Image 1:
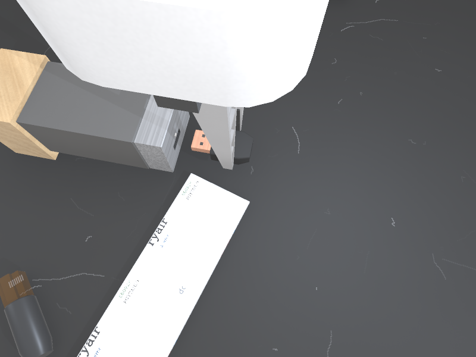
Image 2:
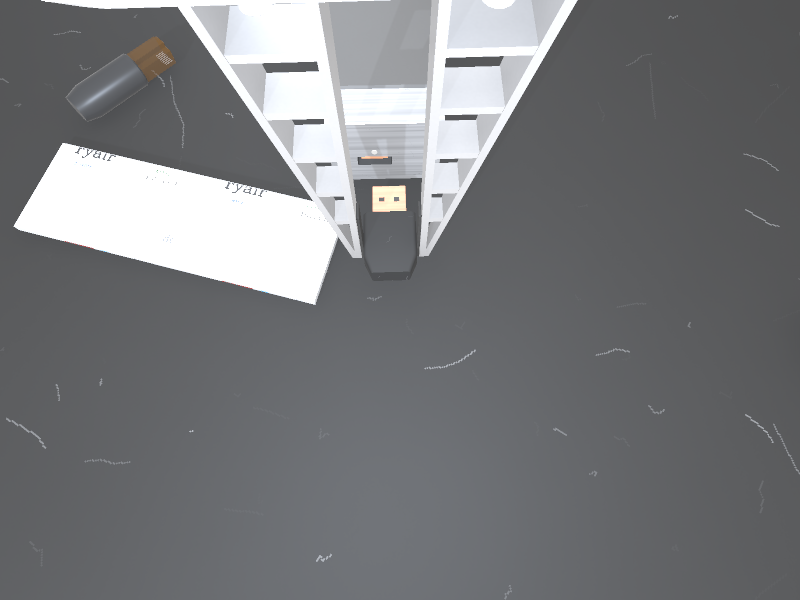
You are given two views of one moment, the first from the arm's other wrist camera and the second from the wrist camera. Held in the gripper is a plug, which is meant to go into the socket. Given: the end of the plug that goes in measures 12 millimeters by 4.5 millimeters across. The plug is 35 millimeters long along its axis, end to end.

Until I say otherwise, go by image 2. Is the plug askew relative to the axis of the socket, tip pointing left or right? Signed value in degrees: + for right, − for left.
0
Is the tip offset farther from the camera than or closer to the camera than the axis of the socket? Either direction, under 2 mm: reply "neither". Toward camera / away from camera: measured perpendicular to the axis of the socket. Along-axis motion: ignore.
farther
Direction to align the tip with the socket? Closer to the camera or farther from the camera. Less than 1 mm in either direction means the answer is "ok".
closer
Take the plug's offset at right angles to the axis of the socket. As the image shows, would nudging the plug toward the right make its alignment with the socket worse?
Yes
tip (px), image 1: (193, 139)
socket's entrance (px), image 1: (176, 139)
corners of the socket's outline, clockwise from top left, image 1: (179, 127), (180, 132), (174, 150), (173, 146)
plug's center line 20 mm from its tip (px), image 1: (226, 145)
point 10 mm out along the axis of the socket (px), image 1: (193, 142)
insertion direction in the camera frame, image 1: [-0.98, -0.18, 0.09]
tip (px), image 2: (388, 189)
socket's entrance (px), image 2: (374, 160)
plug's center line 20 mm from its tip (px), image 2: (390, 237)
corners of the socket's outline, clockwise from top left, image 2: (357, 156), (392, 156), (392, 164), (358, 165)
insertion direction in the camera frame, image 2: [-0.02, -0.93, 0.36]
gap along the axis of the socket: 7.7 mm
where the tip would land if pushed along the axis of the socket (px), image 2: (388, 171)
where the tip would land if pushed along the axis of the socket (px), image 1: (181, 137)
